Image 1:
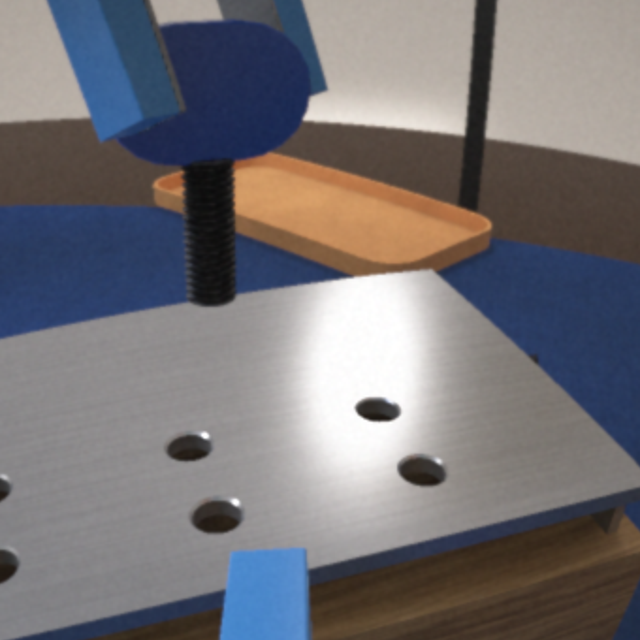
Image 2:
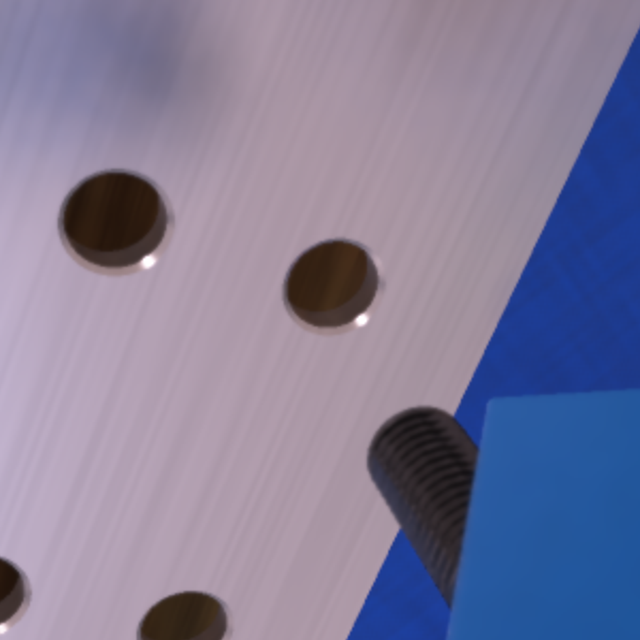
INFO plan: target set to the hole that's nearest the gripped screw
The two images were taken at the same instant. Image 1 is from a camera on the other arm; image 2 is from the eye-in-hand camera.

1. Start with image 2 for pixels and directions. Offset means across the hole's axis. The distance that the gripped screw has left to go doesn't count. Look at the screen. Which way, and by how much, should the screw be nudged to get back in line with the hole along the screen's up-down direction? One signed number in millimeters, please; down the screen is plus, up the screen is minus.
+5.8 mm
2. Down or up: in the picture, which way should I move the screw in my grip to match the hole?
down
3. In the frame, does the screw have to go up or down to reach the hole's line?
It has to go down in the frame.
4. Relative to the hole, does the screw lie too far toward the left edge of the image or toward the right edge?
It lies too far toward the left edge.
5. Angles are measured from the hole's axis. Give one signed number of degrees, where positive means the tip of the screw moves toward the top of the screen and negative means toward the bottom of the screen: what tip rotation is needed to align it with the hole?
2.5
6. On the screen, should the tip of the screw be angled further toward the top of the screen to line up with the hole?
Yes
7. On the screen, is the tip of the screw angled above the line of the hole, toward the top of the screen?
No
